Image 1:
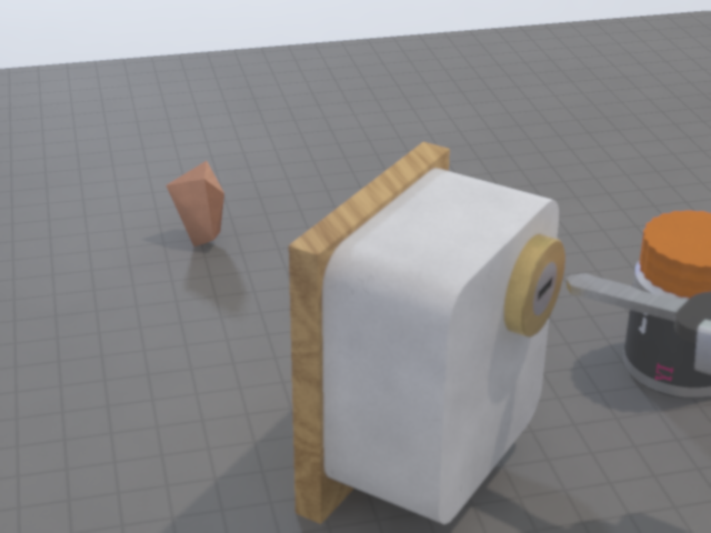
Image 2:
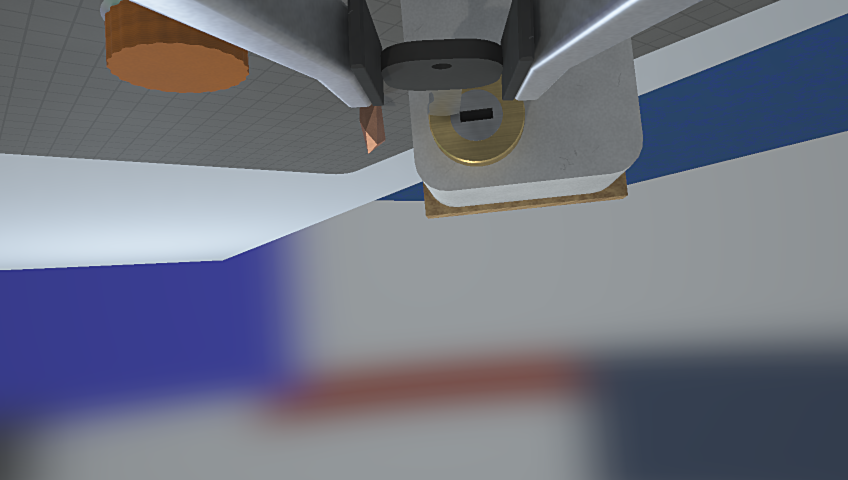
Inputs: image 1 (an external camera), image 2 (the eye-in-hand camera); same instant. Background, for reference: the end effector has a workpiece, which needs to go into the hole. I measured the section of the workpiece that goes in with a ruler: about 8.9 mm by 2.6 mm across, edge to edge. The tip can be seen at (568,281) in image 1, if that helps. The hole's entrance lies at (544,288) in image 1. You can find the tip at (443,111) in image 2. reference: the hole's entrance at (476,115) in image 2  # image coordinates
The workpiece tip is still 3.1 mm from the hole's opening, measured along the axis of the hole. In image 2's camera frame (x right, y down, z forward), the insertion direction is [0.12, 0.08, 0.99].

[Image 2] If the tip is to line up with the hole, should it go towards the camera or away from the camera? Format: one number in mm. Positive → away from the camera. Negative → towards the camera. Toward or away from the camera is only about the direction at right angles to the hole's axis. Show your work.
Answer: Image 2: tip at (443,111), hole at (476,115)
Image 1: tip at (568,281), hole at (544,288)
Let g be the gap along the axis, d the offset away from image 2's camera, and s the offset to the right in image 2
s ≈ -8.8 mm
In image 2 it looks 2.4 mm out along the axis: 0.28 g + 0.96 d + 0.09 s = 2.4
In image 1 it looks 5.5 mm out along the axis: 0.95 g + 0.2 d - 0.23 s = 5.5
Solving: g = 3.2 mm, d = 2.4 mm
Final answer: -2.4
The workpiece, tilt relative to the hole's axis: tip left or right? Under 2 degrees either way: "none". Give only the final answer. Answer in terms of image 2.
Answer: Left
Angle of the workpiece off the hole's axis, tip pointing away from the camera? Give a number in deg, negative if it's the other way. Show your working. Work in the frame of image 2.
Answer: Tip at (443,111)
50 mm back along its center line: (441,60)
If it were straight, that would be at (419,37)
The difference has a component of 26.7 px towards the camera
At about 4.9 px/mm, that's 26.7 / 4.9 = 5.4 mm
Its back end leans asin(5.4 / 50) = 6° that way, so its tip points away from the camera
Final answer: +6
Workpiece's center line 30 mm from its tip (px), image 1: (672,307)
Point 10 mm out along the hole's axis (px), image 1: (579,299)
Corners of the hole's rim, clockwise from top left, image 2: (459,111), (492,107), (493,118), (460,122)
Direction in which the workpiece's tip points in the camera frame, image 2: [0.04, -0.02, 1.00]
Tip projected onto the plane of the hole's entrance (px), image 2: (444,114)
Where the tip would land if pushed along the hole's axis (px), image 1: (558,277)
